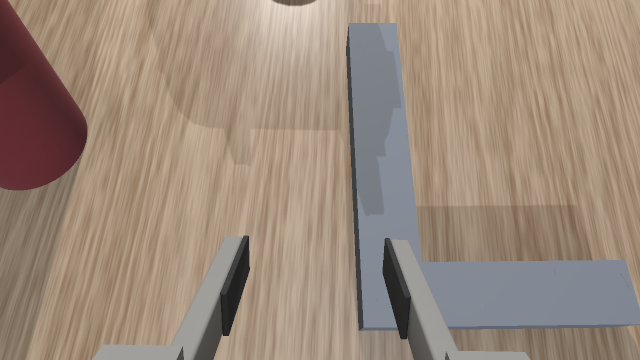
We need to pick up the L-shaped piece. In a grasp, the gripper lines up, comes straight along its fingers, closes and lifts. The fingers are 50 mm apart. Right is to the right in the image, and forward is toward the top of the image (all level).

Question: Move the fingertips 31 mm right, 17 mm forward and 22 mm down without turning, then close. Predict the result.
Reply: It's held firmly, and lifts cleanly.

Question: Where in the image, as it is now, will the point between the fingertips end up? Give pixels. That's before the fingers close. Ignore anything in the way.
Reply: (386, 227)

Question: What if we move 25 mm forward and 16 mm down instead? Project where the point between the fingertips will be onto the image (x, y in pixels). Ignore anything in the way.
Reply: (316, 204)

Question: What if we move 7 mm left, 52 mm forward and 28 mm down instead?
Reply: (301, 159)
